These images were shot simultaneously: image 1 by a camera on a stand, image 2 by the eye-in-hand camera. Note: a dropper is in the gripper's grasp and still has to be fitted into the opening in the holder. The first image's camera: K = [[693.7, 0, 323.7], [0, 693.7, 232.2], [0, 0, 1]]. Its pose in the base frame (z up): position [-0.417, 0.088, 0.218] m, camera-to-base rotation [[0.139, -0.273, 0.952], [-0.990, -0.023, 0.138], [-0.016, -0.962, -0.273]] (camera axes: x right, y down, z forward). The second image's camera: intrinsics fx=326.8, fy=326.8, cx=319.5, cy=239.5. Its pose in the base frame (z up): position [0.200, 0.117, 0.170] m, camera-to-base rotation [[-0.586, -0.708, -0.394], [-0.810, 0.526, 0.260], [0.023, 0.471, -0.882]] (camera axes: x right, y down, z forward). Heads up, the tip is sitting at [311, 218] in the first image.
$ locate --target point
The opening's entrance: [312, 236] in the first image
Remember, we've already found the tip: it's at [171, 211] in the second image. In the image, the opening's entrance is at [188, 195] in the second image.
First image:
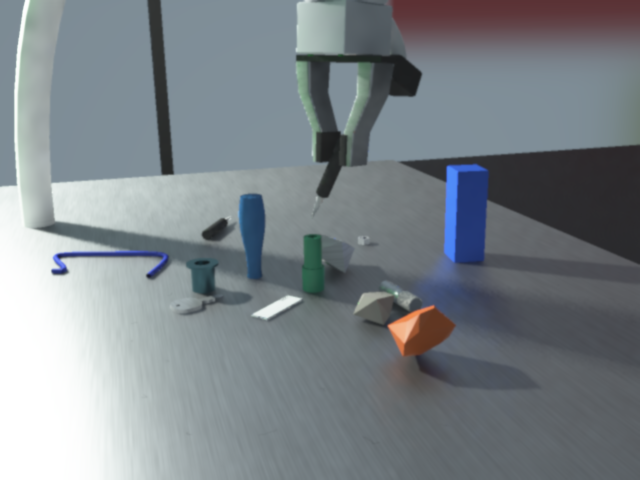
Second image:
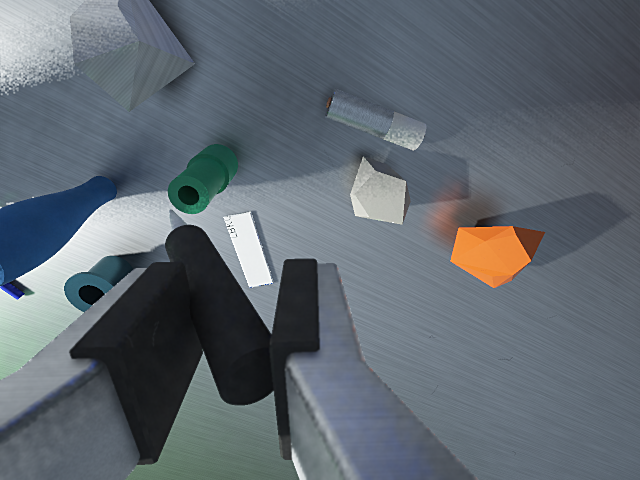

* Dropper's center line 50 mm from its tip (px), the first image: [330, 175]
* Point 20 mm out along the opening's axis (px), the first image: [312, 215]
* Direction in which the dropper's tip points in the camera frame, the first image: [-0.34, 0.75, 0.57]
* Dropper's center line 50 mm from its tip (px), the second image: [204, 277]
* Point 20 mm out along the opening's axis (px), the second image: [170, 214]
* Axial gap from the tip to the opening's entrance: 17.3 mm
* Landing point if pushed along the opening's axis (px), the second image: [186, 195]
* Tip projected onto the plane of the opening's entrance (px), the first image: [312, 236]
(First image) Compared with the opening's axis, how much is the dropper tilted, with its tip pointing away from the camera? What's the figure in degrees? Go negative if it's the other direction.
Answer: +22.1
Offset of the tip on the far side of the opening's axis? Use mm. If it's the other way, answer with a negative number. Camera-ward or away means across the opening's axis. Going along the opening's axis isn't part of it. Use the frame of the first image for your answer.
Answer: +0.6
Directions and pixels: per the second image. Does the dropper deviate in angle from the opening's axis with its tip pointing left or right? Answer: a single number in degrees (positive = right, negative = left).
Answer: -29.7
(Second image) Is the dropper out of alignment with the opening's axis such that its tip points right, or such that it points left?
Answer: Left
